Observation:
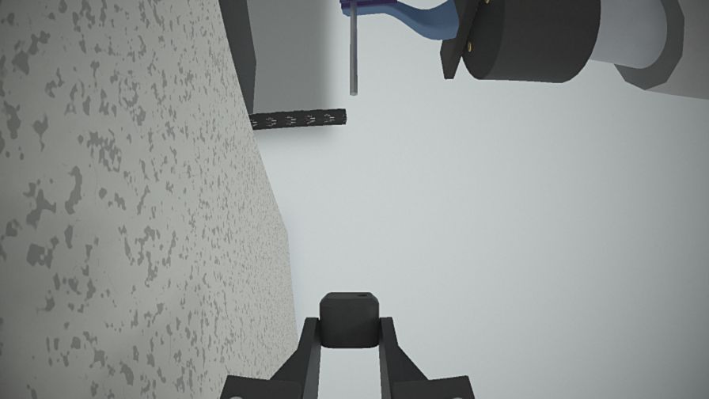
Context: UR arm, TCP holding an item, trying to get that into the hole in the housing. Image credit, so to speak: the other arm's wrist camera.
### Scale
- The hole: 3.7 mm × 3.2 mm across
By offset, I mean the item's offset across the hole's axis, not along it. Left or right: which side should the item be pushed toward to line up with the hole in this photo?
right
